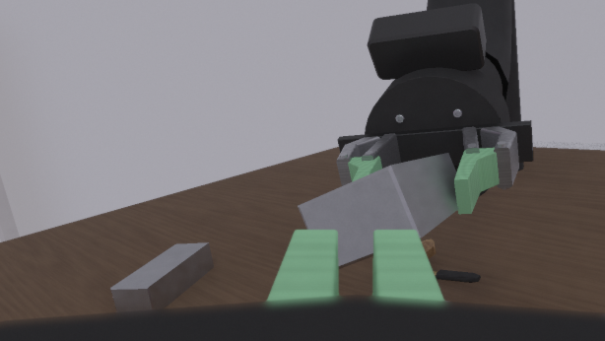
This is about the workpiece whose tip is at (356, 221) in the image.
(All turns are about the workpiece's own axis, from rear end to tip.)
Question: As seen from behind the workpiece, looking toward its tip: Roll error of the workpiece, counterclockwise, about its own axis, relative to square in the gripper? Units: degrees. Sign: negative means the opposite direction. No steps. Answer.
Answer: -19

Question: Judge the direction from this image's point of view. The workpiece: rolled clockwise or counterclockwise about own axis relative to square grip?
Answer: Counterclockwise

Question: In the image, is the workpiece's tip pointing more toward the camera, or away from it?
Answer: Toward
